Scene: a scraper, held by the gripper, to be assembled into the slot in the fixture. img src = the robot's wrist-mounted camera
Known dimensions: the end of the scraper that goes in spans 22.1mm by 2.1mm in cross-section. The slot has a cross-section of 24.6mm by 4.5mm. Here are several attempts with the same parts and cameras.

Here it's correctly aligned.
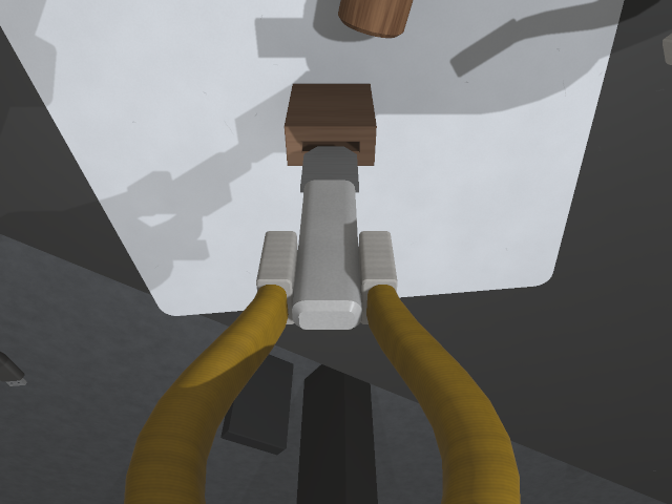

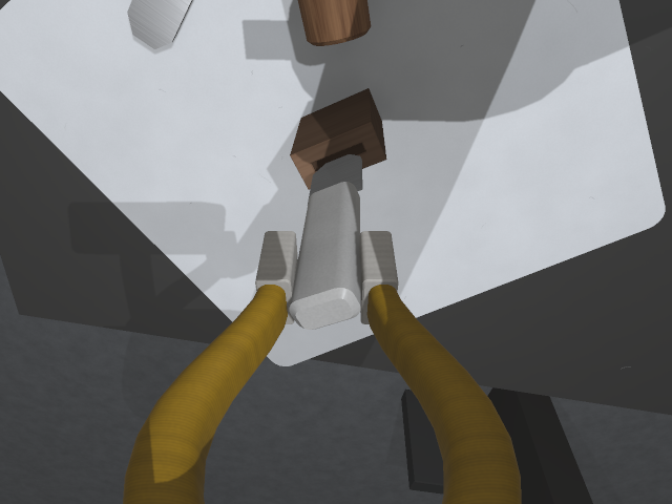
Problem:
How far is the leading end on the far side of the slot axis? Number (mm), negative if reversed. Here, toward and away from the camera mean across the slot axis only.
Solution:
-0.1
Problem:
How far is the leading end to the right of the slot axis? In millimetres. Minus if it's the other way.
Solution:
-0.1
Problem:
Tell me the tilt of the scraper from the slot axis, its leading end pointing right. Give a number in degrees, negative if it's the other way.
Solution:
0
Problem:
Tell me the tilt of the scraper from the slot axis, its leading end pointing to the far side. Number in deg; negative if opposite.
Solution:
0
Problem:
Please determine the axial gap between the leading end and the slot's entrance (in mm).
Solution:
2.1

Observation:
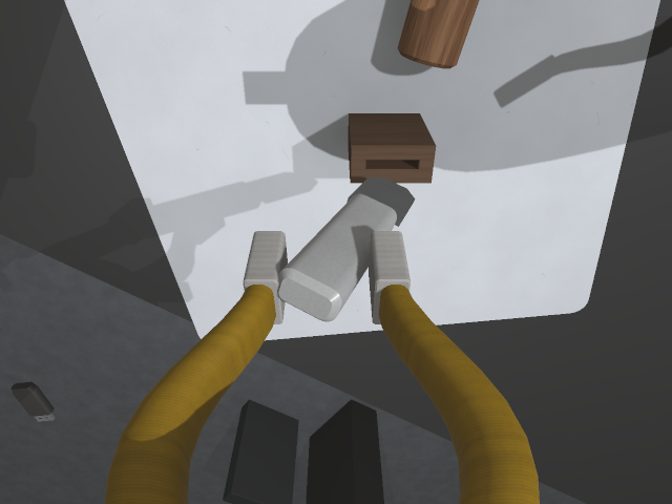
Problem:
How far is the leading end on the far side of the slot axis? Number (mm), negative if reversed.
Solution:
2.8
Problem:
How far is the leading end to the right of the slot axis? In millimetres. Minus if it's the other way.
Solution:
-0.8
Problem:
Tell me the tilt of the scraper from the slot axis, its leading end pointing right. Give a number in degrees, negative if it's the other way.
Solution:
18
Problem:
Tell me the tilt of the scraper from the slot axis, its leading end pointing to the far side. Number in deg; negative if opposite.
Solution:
12
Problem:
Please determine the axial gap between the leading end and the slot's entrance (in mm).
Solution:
14.5

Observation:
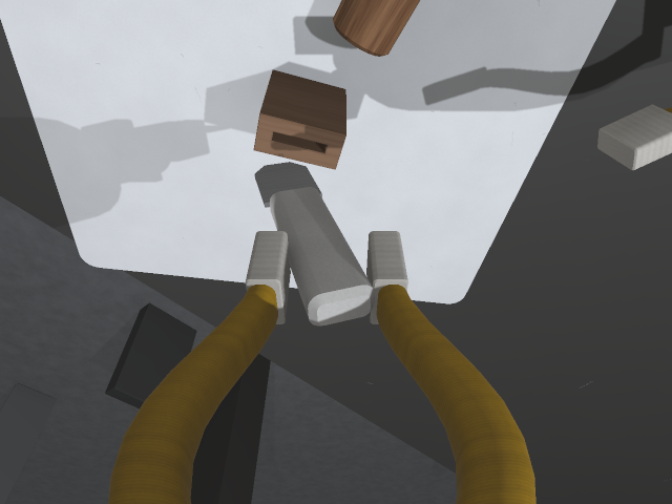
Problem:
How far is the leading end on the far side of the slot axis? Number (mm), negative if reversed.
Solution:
5.6
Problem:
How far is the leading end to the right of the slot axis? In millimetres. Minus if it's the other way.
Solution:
-7.9
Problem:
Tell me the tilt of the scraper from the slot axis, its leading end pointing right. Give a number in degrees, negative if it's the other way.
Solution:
-15
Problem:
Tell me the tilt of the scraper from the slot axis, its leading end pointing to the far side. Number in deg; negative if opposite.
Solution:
12
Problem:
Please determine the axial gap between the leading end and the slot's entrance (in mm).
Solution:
11.9

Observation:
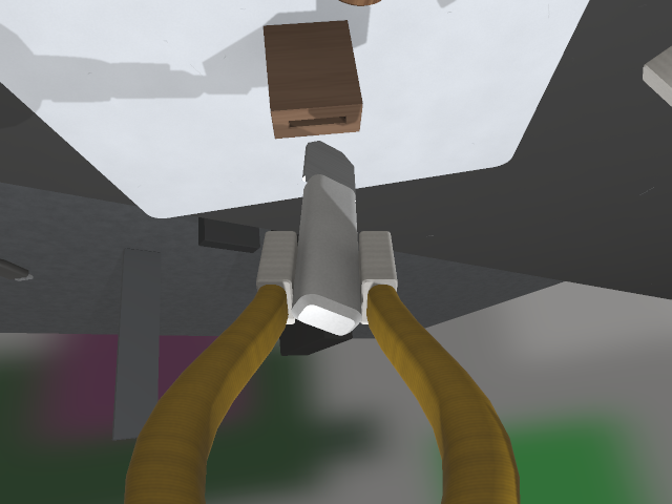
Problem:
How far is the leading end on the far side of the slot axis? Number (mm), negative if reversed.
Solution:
2.9
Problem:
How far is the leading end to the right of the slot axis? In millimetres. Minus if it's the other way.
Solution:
4.2
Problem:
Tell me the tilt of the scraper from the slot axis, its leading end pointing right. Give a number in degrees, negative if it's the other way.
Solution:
5
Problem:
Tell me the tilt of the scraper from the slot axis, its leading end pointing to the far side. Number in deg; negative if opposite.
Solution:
28
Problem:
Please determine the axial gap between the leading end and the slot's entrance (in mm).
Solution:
11.6

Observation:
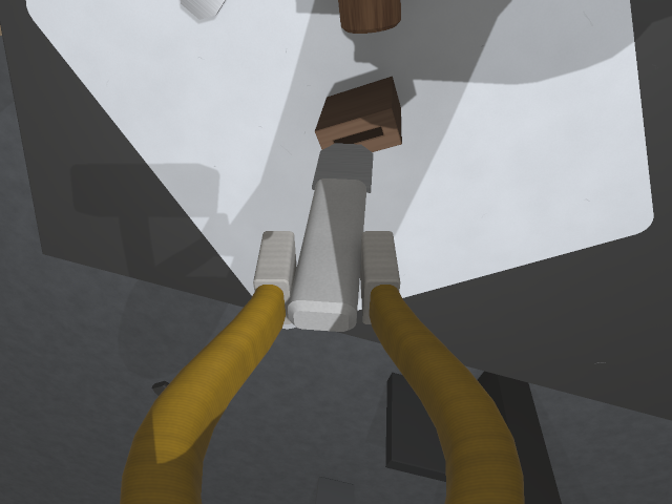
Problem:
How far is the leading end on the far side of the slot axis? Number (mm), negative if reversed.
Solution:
-8.2
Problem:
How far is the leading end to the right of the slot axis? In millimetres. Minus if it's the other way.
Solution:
-4.0
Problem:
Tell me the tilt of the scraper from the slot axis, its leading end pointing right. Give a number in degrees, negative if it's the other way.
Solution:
-1
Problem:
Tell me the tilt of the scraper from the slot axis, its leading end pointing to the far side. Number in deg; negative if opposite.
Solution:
-4
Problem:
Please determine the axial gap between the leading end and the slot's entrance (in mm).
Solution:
26.7

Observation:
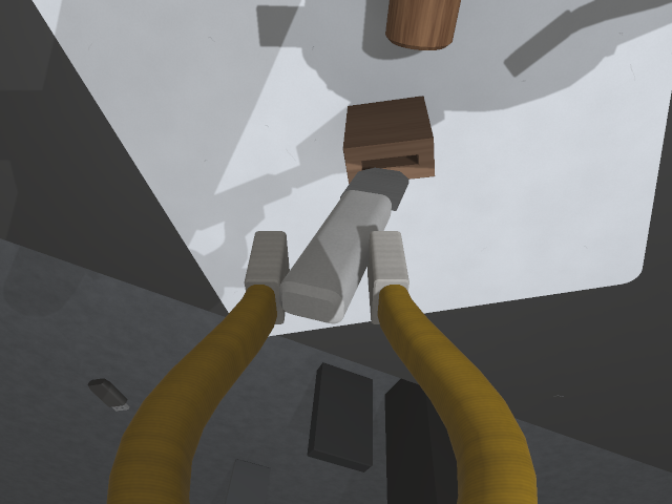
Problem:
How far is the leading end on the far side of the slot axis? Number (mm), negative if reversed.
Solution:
1.9
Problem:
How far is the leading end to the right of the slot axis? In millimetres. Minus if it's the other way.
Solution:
-1.2
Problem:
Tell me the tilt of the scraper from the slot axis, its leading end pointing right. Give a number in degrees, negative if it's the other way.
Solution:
14
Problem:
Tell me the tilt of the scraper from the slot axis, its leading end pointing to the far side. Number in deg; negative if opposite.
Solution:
8
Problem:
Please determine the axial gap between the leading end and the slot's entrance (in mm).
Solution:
2.9

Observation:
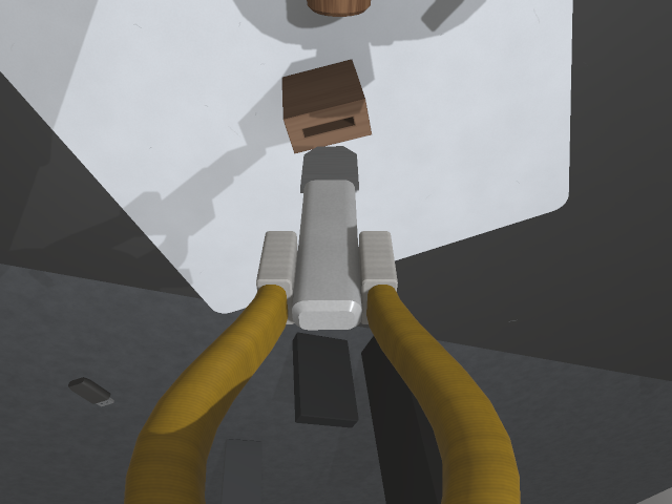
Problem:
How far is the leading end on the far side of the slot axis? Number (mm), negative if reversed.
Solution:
-2.4
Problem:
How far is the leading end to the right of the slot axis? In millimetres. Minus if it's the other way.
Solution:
-0.7
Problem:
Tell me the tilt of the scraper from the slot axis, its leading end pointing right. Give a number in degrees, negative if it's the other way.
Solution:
5
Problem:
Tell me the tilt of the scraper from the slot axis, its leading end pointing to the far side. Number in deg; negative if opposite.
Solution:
3
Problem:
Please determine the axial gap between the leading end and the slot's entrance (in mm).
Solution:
21.7
